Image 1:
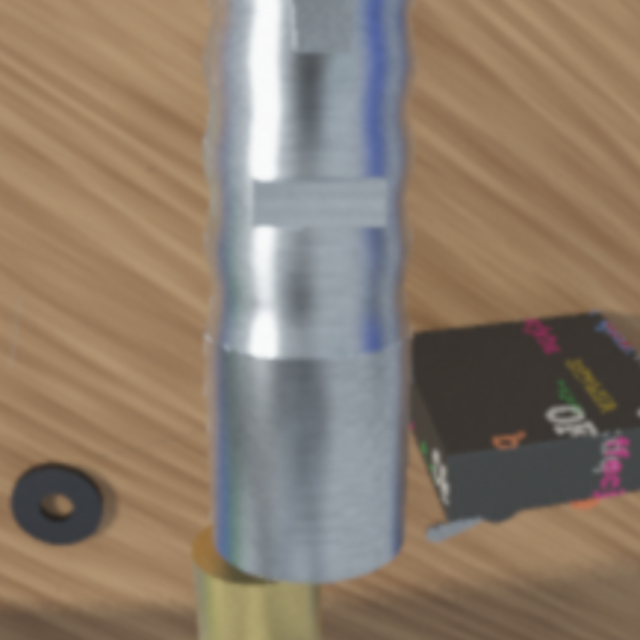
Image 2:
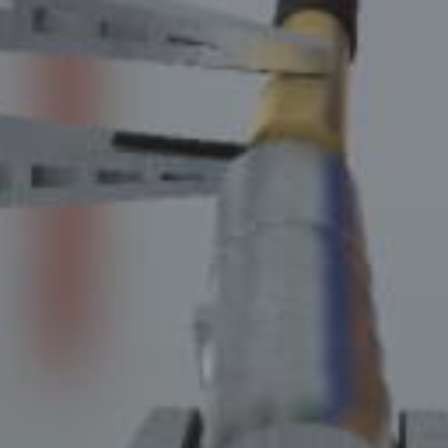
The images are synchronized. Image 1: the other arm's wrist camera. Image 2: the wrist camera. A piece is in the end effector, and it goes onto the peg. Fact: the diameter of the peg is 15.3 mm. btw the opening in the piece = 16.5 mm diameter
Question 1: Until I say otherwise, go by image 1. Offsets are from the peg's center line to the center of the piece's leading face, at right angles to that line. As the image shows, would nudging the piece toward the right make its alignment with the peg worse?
Yes
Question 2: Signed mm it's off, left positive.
-6.2 mm
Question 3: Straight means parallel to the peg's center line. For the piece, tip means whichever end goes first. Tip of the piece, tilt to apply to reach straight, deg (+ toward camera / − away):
-4°
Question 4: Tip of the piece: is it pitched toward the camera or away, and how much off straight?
Toward, 4°
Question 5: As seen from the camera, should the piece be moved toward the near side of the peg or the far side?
far
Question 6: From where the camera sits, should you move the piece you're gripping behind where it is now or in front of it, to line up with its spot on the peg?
Behind
